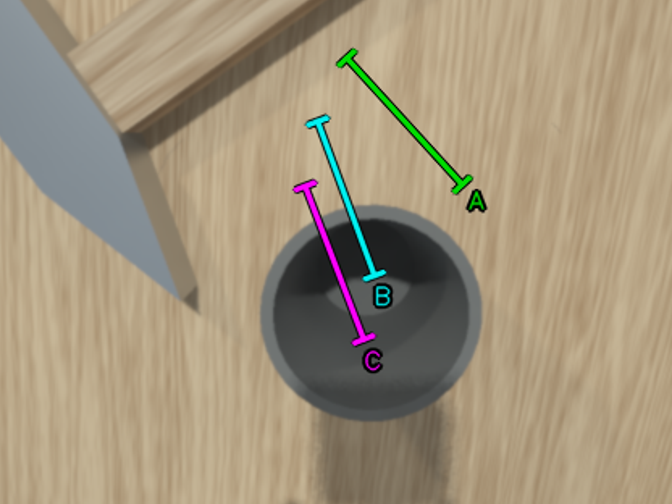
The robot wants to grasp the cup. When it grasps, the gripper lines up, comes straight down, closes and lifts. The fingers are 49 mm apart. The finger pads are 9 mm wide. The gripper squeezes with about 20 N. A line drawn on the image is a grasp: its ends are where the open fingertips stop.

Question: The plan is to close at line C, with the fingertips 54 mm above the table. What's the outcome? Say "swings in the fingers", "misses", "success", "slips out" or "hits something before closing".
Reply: success
